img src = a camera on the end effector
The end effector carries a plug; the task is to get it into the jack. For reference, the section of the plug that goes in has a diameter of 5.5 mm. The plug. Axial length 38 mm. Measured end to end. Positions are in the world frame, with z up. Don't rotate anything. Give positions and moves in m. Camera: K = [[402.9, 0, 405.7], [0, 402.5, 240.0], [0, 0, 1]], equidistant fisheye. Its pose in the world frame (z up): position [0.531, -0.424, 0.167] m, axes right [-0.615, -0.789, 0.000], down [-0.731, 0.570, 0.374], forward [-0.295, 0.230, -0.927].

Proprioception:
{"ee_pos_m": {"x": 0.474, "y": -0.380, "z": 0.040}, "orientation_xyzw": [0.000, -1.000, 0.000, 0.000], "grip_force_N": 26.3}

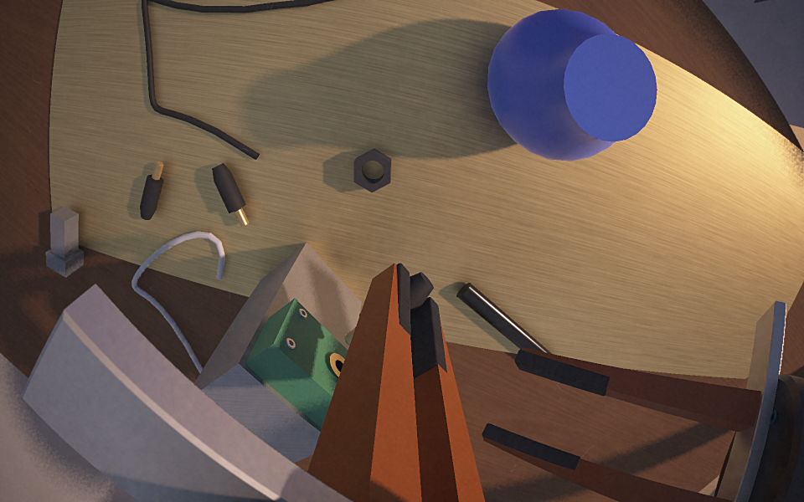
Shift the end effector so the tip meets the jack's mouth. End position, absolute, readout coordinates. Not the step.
{"x": 0.468, "y": -0.371, "z": 0.043}
